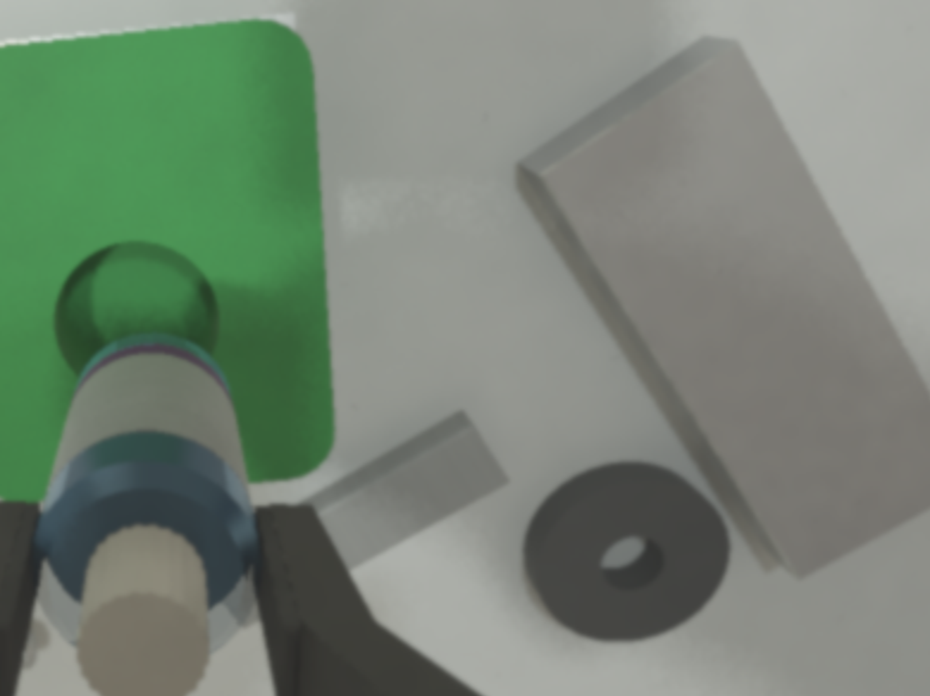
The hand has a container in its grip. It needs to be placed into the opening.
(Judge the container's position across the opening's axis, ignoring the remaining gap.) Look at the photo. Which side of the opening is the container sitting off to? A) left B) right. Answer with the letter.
B

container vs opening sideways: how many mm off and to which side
3 mm, right

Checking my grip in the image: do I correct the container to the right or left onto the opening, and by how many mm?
Left, 3 mm
